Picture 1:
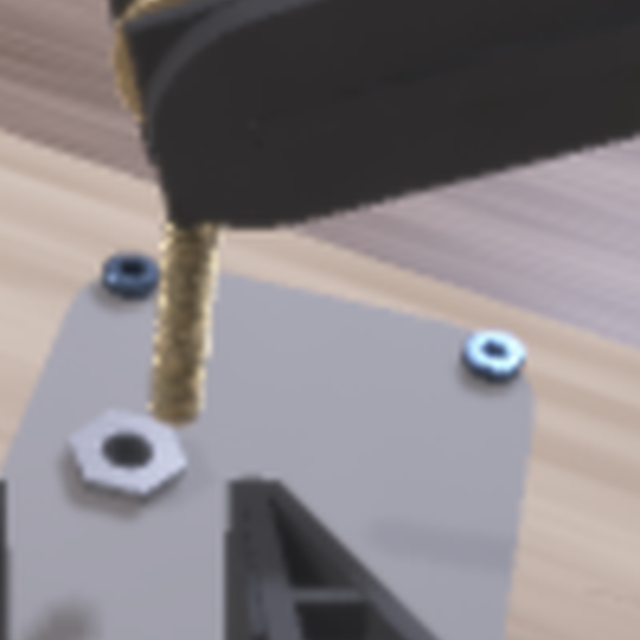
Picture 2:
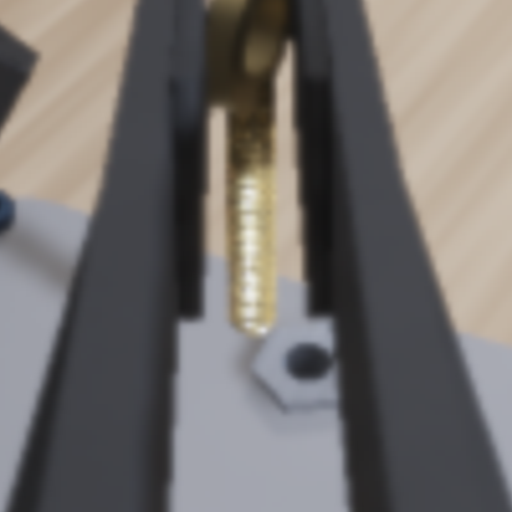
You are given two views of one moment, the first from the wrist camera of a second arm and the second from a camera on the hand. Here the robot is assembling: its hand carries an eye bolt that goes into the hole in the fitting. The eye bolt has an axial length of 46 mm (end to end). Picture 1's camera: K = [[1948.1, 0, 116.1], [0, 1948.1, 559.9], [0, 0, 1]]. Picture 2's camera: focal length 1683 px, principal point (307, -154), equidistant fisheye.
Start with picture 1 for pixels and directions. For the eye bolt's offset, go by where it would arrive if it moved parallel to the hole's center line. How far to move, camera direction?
5 mm away from the camera.
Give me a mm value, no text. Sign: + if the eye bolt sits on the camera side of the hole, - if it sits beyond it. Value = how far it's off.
5
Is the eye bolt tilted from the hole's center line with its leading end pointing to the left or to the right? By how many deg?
Right, 2°
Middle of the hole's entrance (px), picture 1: (127, 450)
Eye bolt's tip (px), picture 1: (174, 412)
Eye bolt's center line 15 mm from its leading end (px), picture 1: (186, 287)
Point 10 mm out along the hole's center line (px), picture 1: (137, 375)
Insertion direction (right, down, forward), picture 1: [-0.09, 0.68, 0.73]
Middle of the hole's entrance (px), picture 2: (307, 362)
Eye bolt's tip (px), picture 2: (251, 318)
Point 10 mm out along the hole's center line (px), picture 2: (308, 302)
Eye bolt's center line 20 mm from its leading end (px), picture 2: (250, 177)
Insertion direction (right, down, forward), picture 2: [-0.01, 0.83, 0.56]
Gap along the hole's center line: 10 mm
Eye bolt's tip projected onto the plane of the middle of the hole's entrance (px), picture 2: (253, 380)
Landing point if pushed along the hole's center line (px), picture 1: (162, 489)
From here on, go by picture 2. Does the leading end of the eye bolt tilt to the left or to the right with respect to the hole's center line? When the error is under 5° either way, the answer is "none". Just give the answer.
none
